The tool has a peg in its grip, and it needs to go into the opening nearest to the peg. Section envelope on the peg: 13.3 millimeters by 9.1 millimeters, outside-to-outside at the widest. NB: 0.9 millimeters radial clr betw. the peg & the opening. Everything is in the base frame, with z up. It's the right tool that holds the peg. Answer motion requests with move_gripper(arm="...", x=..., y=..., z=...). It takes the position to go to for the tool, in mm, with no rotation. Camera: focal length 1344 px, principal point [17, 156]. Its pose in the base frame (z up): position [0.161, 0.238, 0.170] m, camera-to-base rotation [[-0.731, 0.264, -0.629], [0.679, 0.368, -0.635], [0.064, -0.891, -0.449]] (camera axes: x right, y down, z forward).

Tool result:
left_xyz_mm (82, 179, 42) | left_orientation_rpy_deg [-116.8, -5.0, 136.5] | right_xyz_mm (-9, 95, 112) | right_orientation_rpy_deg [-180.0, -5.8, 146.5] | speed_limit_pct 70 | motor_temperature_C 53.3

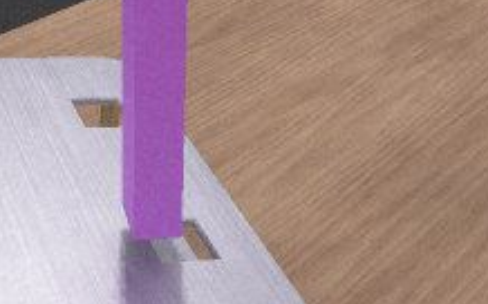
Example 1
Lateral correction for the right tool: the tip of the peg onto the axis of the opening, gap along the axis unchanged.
move_gripper(arm="right", x=-13, y=99, z=112)
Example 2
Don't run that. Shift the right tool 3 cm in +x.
move_gripper(arm="right", x=21, y=95, z=112)
